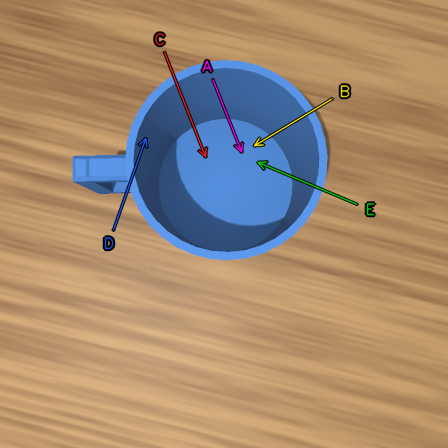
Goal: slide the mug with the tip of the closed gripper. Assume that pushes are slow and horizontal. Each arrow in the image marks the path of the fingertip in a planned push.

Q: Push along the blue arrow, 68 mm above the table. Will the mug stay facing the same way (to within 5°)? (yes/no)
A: no
